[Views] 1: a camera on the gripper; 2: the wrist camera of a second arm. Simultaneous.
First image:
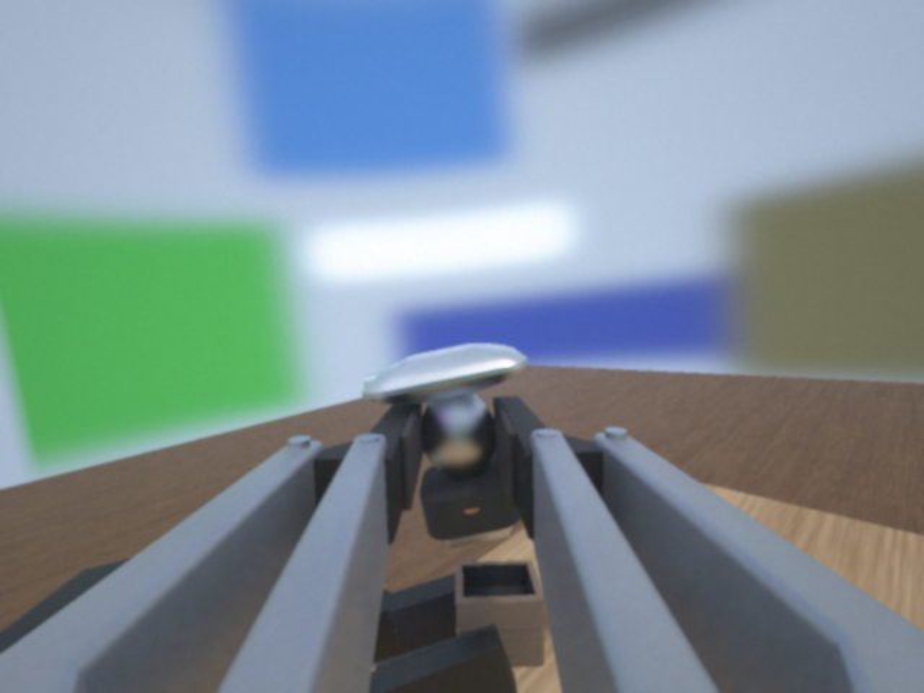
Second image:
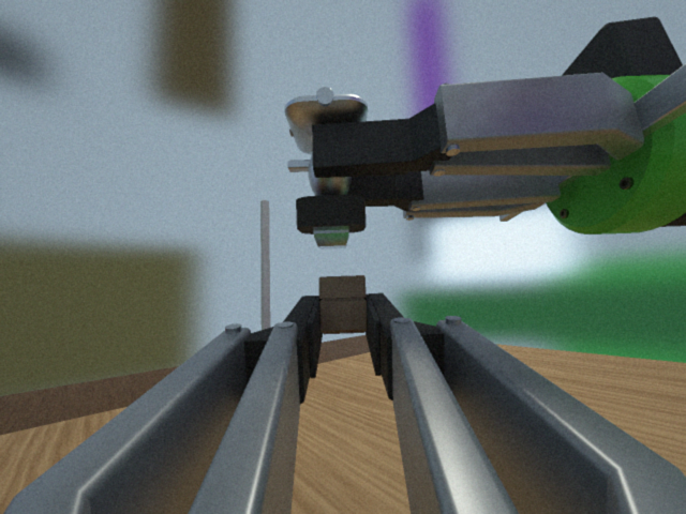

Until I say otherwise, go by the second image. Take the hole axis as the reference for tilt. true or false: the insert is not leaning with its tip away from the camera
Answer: false
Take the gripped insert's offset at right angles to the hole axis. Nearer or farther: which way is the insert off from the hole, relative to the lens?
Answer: Nearer
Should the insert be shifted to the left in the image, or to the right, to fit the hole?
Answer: It should be shifted to the right.
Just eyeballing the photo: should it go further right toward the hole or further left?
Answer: It should go further right.
